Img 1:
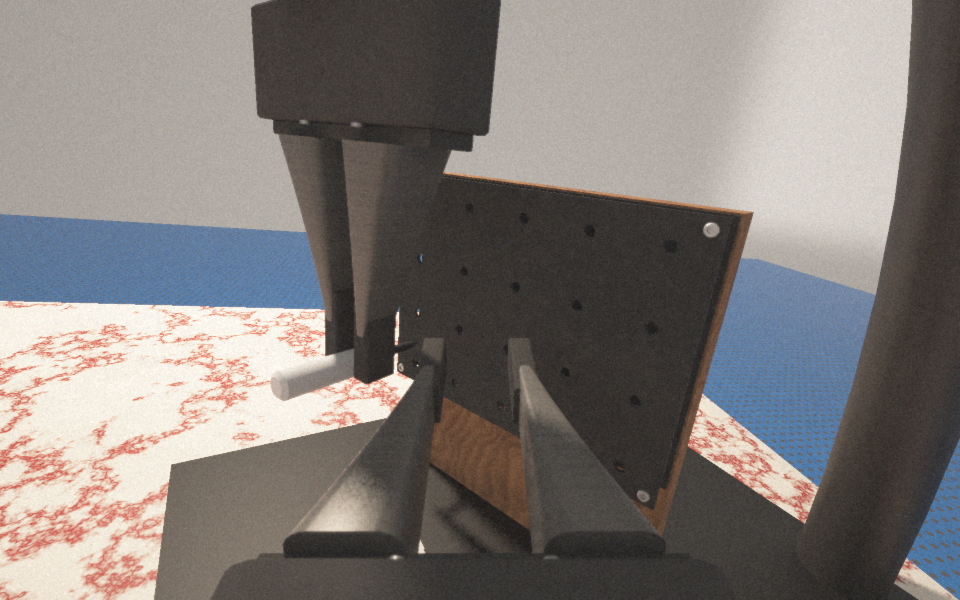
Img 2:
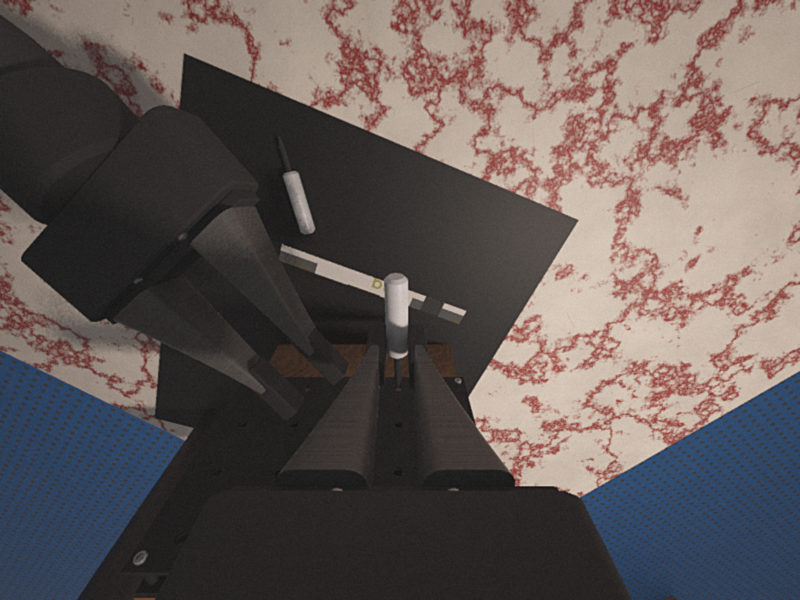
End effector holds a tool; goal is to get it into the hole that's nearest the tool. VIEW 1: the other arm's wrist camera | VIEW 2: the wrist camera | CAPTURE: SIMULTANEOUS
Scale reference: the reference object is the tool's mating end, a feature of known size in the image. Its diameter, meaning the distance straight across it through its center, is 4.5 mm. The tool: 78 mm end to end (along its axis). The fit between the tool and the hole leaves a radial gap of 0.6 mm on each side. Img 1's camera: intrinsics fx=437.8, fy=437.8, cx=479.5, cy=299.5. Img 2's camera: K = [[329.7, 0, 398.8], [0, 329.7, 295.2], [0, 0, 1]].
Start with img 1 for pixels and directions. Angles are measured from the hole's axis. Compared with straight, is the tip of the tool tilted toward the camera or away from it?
The tip is tilted 1.7° away from the camera.
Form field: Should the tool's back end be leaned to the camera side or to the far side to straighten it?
The back end should be leaned 1.7° to the far side.
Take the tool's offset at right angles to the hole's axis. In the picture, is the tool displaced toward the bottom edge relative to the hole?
No
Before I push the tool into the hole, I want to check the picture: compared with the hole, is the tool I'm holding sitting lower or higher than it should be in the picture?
higher
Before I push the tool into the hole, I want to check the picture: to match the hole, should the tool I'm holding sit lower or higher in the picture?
lower
